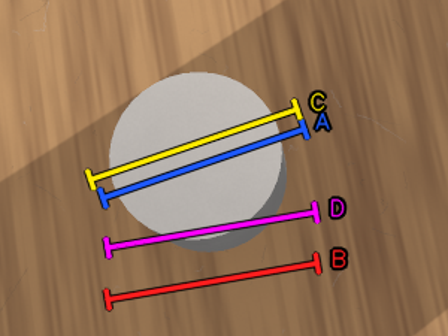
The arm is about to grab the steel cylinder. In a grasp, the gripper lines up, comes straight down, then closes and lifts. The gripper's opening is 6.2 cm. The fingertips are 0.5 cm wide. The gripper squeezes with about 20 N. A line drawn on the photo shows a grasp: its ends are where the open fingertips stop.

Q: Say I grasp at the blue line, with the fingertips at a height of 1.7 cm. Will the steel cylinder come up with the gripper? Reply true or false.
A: true
